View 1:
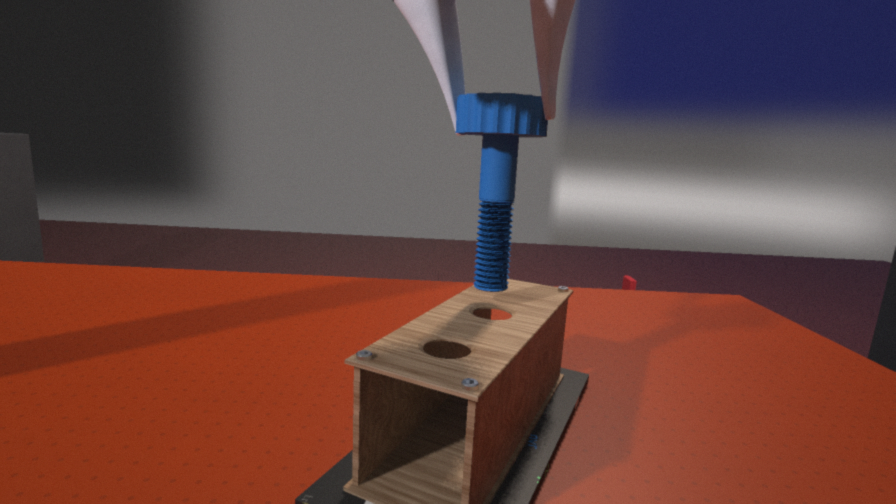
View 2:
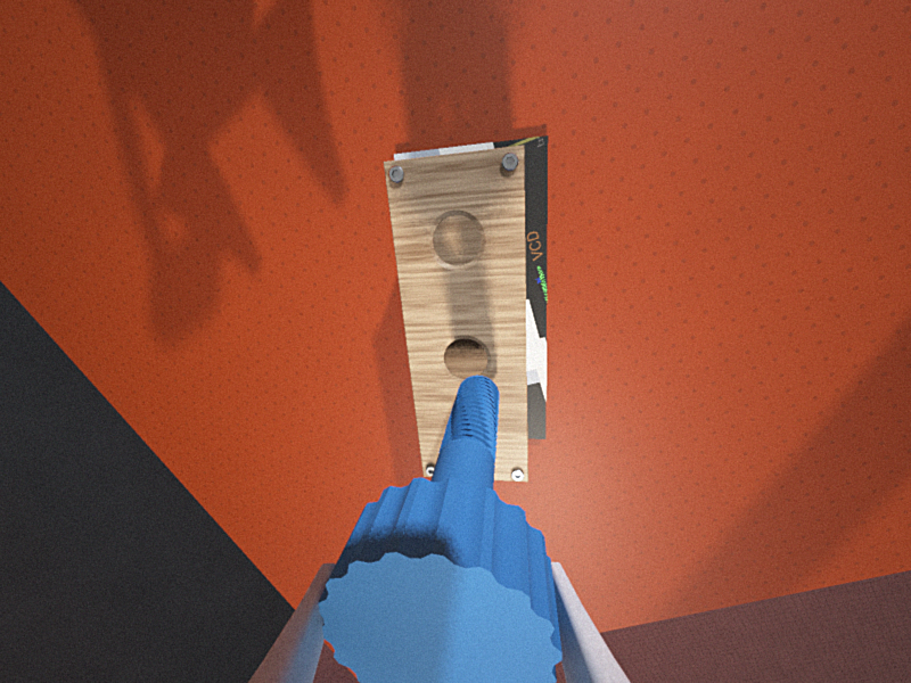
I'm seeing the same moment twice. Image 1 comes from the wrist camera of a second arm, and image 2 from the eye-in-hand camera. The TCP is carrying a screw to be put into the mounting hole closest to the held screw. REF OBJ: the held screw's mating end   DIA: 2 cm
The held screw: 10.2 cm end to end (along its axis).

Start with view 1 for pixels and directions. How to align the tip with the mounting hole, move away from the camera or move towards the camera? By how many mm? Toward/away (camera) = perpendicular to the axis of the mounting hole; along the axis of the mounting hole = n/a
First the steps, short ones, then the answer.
View 1: tip at x=490, y=287, mounting hole at x=492, y=311
View 2: tip at x=478, y=393, mounting hole at x=465, y=359
Let g be the gap along the axis, d the offset away from view 1's camera, and s the offset to the right in view 1
s ≈ -1.9 mm
In view 1 it looks 13.5 mm out along the axis: 0.95 g + 0.32 d = 13.5
In view 2 it looks 11.3 mm across the axis (right is positive): 0.67 d - 0.74 s = 11.3
Solving: g = 9.2 mm, d = 14.8 mm
Answer: Towards, 14.8 mm
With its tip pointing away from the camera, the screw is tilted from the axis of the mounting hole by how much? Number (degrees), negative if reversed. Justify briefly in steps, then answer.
If it were straight, the screw would be seen about 74° from end-on
It's seen about 75° from end-on
Its back end leans 75 - 74 = 1° away from the camera, so its tip points towards the camera
Answer: -1
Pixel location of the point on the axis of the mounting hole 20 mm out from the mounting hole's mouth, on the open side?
x=495, y=275
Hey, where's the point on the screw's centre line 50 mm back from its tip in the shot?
x=496, y=198
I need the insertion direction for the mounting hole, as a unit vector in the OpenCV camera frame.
[-0.05, 0.98, 0.21]
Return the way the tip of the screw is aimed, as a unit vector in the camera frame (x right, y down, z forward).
[-0.05, 0.98, 0.19]
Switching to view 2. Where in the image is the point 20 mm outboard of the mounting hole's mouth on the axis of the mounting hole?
x=458, y=377
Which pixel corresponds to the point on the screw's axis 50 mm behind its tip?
x=465, y=464
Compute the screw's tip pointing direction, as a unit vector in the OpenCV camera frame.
[0.15, -0.34, 0.93]
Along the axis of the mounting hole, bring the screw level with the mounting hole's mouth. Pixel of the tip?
x=480, y=384
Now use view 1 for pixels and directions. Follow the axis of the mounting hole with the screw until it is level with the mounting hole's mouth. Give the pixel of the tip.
x=489, y=303
